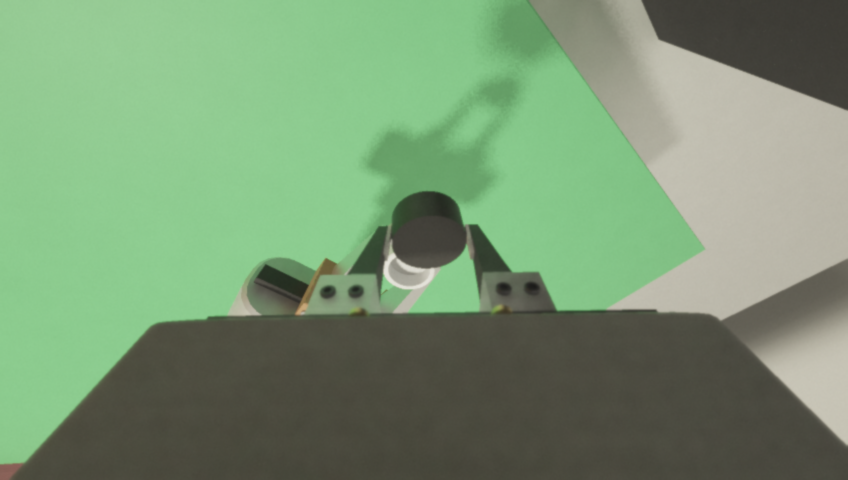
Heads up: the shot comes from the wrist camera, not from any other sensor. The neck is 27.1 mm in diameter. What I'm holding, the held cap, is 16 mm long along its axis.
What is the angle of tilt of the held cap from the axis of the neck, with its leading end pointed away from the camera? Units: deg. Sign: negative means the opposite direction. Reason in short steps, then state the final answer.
Leading end at (426, 218)
10 mm back along its center line: (428, 234)
If it were straight, that would be at (426, 230)
The difference has a component of 3.7 px away from the camera
At about 1.98 px/mm, that's 3.7 / 1.98 = 1.9 mm
Its rear end leans asin(1.9 / 10) = 11° that way, so its leading end points towards the camera
So: -11
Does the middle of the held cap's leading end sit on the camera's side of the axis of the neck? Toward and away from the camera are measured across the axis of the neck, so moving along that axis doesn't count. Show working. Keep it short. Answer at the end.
Leading end at (426, 218), neck at (409, 270)
Gap along the axis ≈ 4.3 mm
Pushed straight on, it lands at (426, 214)
Its miss has a component of 56.9 px towards the camera
Scale that way ≈ 1.67 px/mm
Offset = 56.9 / 1.67 = 34.1 mm
So: Yes
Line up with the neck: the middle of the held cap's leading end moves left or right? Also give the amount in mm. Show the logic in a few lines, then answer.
Leading end at (426, 218), neck at (409, 270)
Gap along the axis ≈ 4.3 mm
Pushed straight on, it lands at (426, 214)
Its miss has a component of 15.4 px right
Scale that way ≈ 2.03 px/mm
Offset = 15.4 / 2.03 = 7.6 mm
So: 7.6 mm left
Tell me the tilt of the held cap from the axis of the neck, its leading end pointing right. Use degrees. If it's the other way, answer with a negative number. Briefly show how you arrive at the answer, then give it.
Leading end at (426, 218)
10 mm back along its center line: (428, 234)
If it were straight, that would be at (426, 230)
The difference has a component of 1.9 px right
At about 2.34 px/mm, that's 1.9 / 2.34 = 0.8 mm
Its rear end leans asin(0.8 / 10) = 5° that way, so its leading end points left
So: -5
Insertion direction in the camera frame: [0.00, -0.56, 0.83]
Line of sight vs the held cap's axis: 41 degrees
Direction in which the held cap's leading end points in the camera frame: [-0.08, -0.71, 0.71]
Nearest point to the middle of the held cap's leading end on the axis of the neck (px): (408, 276)
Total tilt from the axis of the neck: 12 degrees
